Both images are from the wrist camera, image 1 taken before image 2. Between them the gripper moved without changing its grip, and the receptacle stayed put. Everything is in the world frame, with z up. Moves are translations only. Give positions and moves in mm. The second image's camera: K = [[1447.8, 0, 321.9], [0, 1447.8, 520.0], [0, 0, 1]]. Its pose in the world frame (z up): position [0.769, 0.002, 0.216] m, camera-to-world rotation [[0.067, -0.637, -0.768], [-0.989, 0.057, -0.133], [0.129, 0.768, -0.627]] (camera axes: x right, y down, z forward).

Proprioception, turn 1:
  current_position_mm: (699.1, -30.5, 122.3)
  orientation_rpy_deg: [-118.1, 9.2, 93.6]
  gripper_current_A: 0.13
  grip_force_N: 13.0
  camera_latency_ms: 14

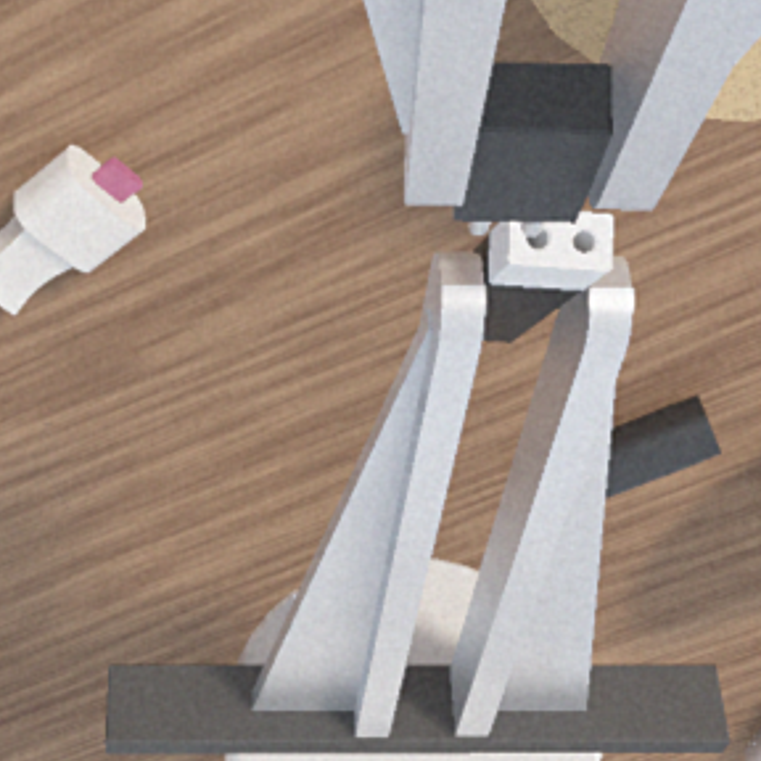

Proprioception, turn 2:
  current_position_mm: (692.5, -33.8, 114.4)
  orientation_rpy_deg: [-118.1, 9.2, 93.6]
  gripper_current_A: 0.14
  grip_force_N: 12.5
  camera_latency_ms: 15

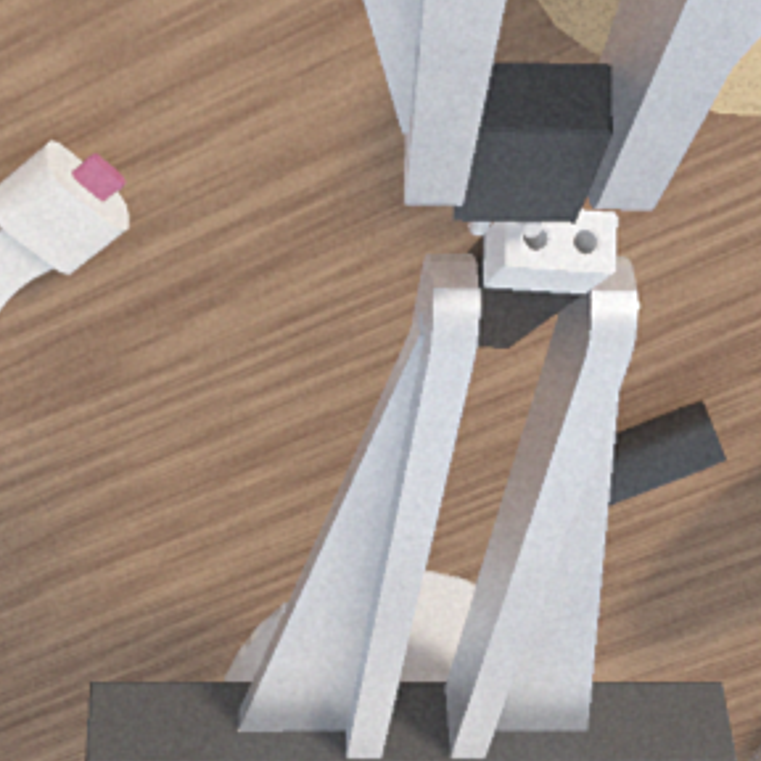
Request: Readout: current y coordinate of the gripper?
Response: -33.8 mm
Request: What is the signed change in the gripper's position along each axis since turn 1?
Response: (-6.6, -3.3, -7.9)
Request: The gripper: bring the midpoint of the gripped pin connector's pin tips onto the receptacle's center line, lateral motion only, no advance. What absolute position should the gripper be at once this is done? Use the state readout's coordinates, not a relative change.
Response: (691.9, -39.9, 115.2)
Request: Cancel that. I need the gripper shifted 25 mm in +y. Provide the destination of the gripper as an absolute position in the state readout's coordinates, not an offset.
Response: (692.5, -8.8, 114.4)
